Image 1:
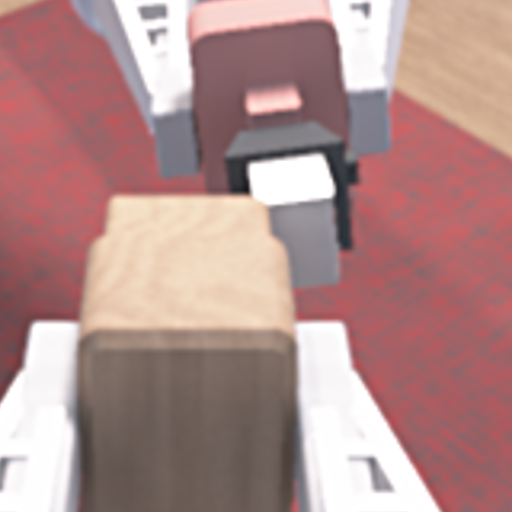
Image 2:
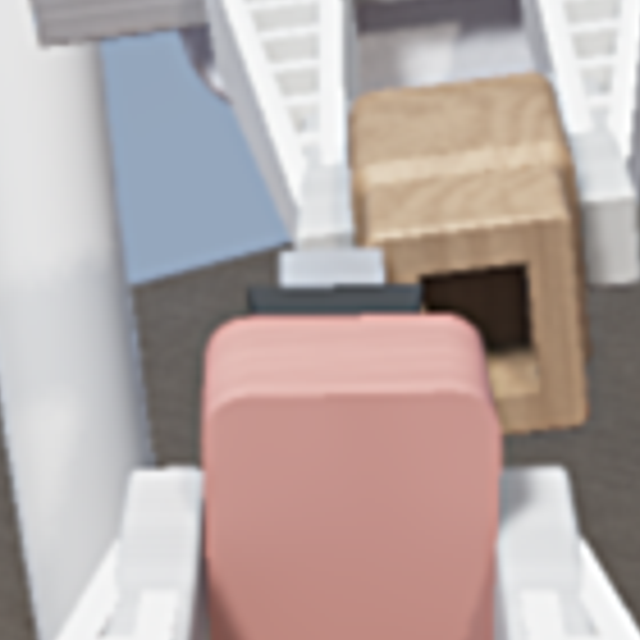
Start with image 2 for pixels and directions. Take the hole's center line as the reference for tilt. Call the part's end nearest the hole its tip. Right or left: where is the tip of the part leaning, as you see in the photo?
left
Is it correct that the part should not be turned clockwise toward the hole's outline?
Yes
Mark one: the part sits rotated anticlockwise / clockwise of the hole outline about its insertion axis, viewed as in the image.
clockwise
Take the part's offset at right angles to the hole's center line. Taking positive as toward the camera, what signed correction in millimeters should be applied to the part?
-3.5 mm
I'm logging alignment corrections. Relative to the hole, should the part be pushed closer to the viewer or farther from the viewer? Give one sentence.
It should be pushed farther from the viewer.
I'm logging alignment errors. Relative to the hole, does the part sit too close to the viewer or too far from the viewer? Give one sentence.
It sits too close to the viewer.
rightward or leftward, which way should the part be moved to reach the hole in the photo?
rightward
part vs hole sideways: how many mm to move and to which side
13.1 mm, right
